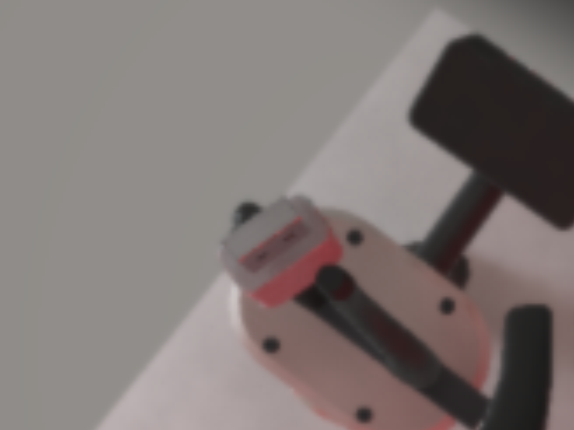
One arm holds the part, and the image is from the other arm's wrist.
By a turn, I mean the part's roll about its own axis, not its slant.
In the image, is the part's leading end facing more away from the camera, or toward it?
Toward
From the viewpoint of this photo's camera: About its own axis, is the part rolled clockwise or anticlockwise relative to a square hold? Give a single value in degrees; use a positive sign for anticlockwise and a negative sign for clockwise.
-16
